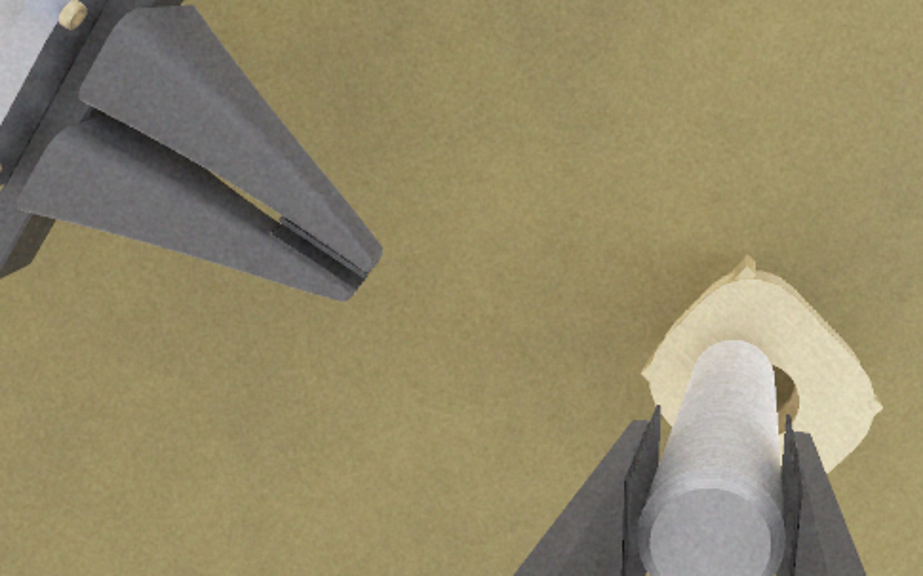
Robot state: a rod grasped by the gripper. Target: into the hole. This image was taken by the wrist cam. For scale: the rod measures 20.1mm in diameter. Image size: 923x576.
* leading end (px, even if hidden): (733, 378)
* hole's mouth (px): (759, 401)
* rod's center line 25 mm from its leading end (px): (730, 403)
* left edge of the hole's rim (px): (720, 402)
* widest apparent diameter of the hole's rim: 79 px
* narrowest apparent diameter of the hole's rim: 77 px
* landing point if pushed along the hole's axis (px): (734, 374)
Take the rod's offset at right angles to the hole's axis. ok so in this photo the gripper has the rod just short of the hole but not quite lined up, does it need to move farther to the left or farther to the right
farther to the right
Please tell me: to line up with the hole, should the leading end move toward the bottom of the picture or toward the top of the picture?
down
